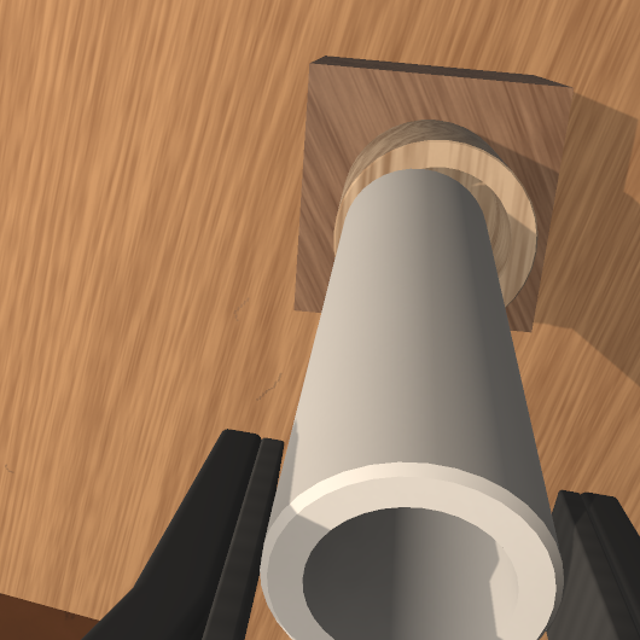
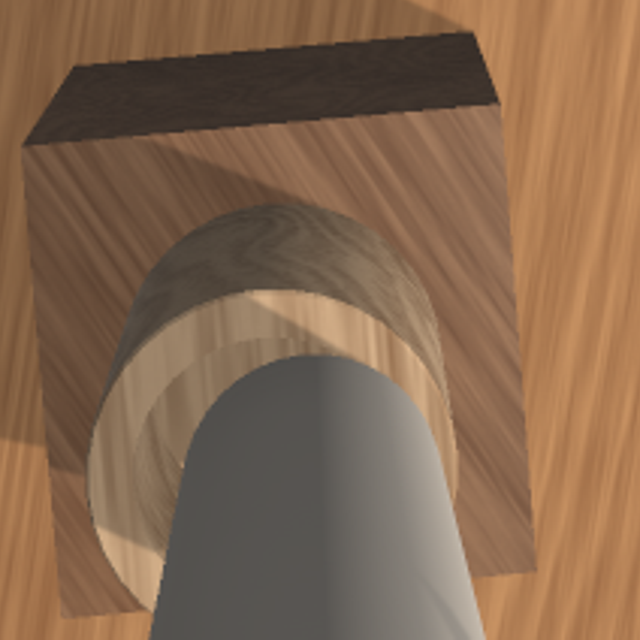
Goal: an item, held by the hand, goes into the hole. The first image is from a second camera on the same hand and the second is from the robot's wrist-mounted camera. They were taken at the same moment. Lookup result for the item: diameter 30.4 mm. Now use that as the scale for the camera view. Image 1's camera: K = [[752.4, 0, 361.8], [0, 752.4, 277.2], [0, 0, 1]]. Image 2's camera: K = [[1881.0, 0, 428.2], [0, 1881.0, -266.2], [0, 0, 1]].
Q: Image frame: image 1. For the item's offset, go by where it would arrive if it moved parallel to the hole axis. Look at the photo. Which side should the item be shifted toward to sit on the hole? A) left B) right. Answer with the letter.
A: B

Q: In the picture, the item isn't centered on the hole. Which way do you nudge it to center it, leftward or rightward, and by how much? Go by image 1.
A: Rightward, 4.1 mm

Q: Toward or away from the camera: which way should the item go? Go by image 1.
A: Away from the camera

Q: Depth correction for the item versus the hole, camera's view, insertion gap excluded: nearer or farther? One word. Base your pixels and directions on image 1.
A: farther

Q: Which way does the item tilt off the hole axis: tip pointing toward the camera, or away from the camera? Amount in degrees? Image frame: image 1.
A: toward, 6 degrees

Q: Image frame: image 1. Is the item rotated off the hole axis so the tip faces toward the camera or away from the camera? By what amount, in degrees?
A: toward, 6 degrees
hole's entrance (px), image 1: [435, 242]
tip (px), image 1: [414, 238]
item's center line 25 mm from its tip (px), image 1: [413, 290]
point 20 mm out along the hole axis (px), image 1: [442, 271]
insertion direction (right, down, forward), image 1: [0.03, -0.32, 0.95]
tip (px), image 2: [312, 487]
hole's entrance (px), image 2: [272, 474]
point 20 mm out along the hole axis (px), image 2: [265, 554]
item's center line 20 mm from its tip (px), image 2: [313, 546]
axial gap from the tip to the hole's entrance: 2.0 mm
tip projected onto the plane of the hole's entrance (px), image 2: [312, 480]
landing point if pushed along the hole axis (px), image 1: [414, 235]

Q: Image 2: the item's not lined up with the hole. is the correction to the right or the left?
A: to the left

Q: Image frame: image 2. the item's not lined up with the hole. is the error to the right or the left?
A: to the right
